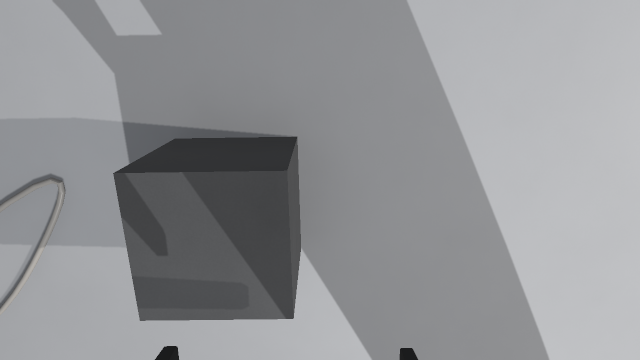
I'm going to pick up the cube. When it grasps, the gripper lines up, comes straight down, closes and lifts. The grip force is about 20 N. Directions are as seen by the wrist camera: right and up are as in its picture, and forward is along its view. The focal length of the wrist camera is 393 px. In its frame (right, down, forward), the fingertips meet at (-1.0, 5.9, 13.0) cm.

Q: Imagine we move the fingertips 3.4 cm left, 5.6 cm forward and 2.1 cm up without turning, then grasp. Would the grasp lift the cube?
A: Yes
